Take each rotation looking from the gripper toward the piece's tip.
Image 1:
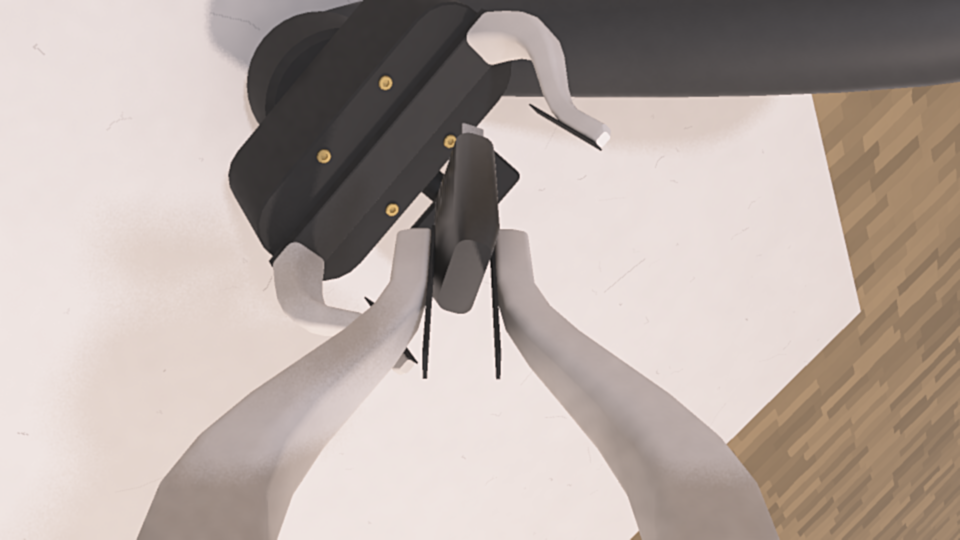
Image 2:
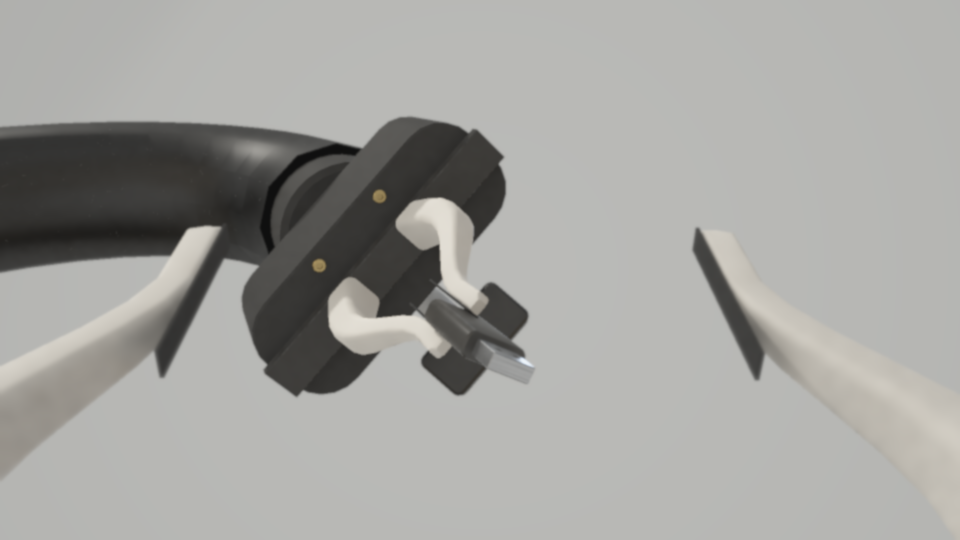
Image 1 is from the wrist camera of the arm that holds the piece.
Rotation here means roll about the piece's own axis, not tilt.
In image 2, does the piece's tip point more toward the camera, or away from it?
Toward

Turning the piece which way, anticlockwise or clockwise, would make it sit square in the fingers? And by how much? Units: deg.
17° anticlockwise
